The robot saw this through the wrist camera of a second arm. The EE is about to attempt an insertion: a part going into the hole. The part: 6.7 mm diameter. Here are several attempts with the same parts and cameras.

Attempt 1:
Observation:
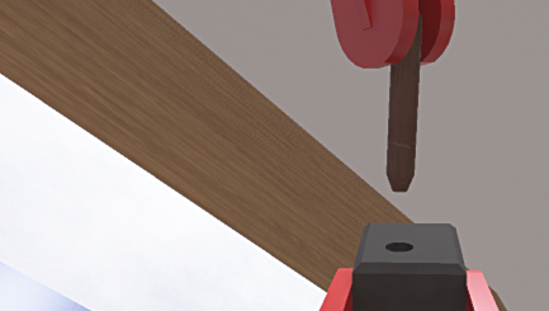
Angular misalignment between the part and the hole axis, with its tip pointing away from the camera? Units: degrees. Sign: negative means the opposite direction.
-2
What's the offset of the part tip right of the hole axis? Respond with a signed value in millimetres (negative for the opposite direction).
-0.1
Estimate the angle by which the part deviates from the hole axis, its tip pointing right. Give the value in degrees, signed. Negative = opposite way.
-2
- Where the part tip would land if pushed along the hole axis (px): (399, 247)

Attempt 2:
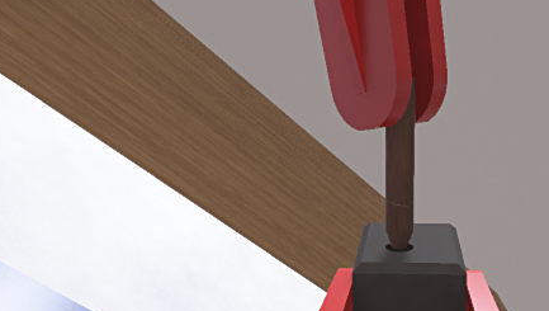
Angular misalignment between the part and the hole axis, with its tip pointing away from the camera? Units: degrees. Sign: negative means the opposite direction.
0
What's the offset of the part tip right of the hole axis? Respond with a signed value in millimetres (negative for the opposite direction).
0.0
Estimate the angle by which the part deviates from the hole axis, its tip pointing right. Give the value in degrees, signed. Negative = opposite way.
0
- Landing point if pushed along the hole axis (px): (399, 247)

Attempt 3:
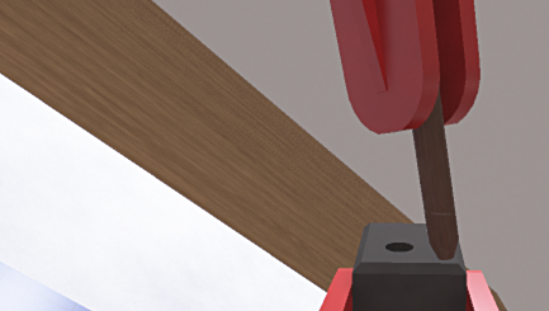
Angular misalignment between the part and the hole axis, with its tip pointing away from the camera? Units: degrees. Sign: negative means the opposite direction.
3
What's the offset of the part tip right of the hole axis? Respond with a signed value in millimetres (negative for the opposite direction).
10.7
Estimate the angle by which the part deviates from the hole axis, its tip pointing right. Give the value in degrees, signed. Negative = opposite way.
9
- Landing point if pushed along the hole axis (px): (445, 265)

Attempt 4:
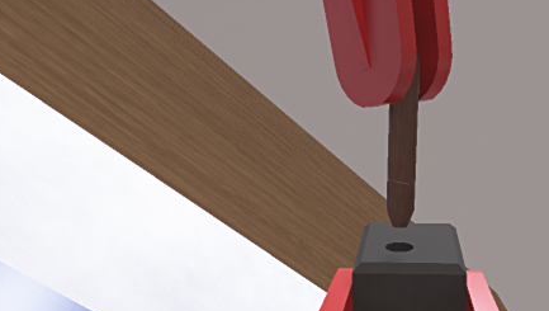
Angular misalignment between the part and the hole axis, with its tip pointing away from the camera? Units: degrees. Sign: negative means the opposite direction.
-2
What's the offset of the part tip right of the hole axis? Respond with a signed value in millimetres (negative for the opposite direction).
0.1
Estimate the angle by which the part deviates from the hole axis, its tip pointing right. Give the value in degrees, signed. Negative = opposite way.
-1
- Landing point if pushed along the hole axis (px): (399, 247)
